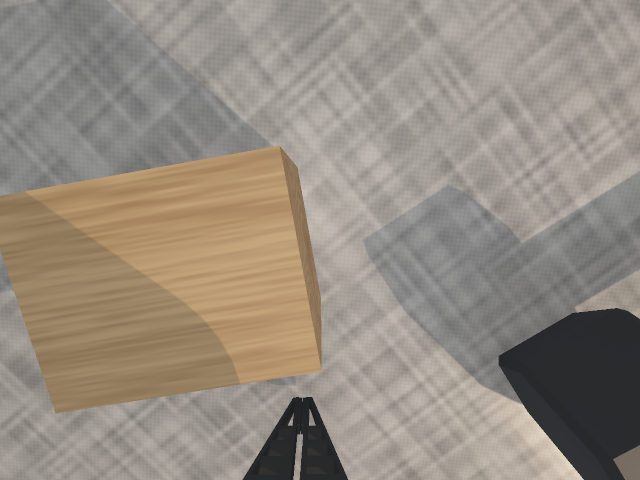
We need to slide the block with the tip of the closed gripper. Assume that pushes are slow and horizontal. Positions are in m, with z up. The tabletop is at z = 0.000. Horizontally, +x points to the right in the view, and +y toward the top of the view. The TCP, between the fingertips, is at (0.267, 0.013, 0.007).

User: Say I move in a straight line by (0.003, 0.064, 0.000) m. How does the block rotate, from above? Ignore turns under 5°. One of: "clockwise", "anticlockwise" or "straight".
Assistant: anticlockwise
